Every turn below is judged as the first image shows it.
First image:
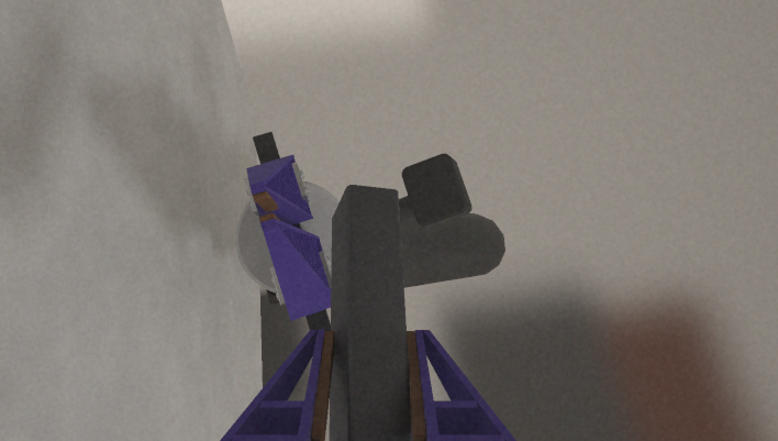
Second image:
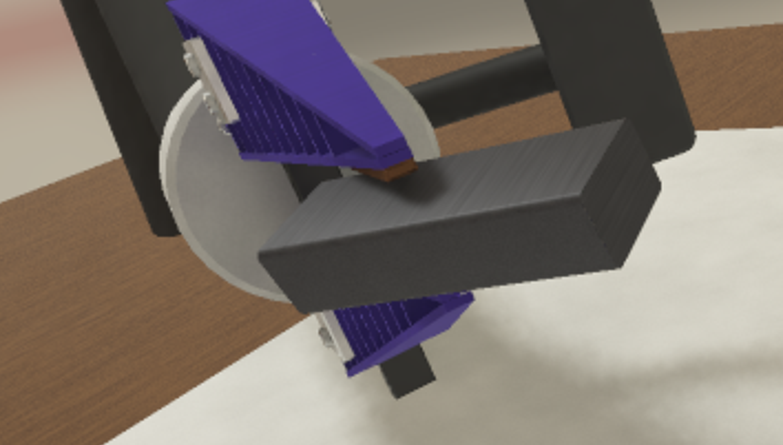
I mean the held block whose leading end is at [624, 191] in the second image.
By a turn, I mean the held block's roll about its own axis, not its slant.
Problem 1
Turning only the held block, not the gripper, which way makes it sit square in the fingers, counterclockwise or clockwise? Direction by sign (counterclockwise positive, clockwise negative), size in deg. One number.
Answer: 15
